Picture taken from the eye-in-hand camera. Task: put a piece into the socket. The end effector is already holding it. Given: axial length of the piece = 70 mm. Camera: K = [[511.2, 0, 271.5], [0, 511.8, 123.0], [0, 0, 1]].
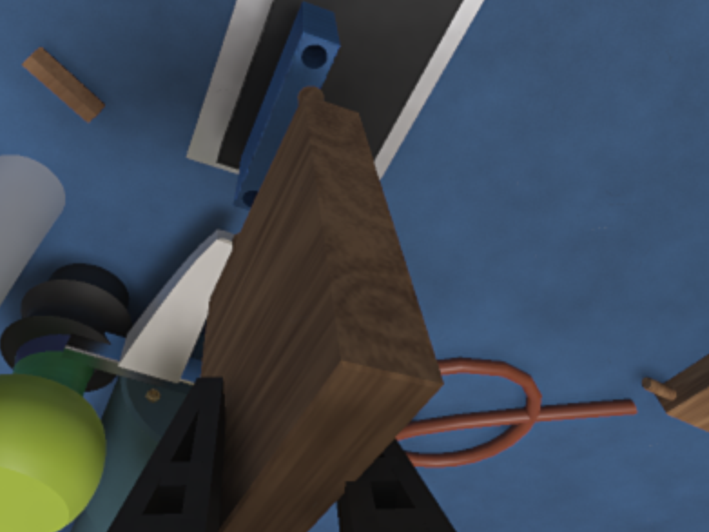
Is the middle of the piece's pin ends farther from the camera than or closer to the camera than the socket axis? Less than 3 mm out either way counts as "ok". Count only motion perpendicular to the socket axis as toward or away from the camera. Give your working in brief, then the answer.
Leading end at (273, 173), socket at (281, 133)
Gap along the axis ≈ 11.0 mm
Pushed straight in, it lands at (275, 149)
Its miss has a component of 15.5 px farther from the camera
Scale that way ≈ 3.28 px/mm
Offset = 15.5 / 3.28 = 4.7 mm
Answer: farther

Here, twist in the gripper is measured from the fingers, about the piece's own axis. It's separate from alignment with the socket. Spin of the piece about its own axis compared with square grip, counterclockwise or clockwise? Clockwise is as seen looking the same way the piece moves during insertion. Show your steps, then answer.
Across its leading end, its midline runs from (263, 170) to (284, 176)
Square in the fingers, that would run from (262, 173) to (285, 173)
So it's rolled about 22° clockwise
Answer: clockwise

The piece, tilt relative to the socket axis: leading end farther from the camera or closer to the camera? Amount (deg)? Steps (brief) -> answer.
Leading end at (273, 173)
50 mm back along its center line: (279, 362)
If it were straight, that would be at (259, 357)
The difference has a component of 4.0 px farther from the camera
At about 4.01 px/mm, that's 4.0 / 4.01 = 1.0 mm
Its tail end leans asin(1.0 / 50) = 1° that way, so its leading end points closer to the camera
Answer: closer, 1°

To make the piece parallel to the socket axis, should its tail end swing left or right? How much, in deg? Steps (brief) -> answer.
Leading end at (273, 173)
50 mm back along its center line: (279, 362)
If it were straight, that would be at (259, 357)
The difference has a component of 19.5 px right
At about 6.31 px/mm, that's 19.5 / 6.31 = 3.1 mm
Its tail end leans asin(3.1 / 50) = 4° that way, so its leading end points left
Answer: left, 4°
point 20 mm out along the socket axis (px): (278, 180)
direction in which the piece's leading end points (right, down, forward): [-0.01, -0.52, 0.86]
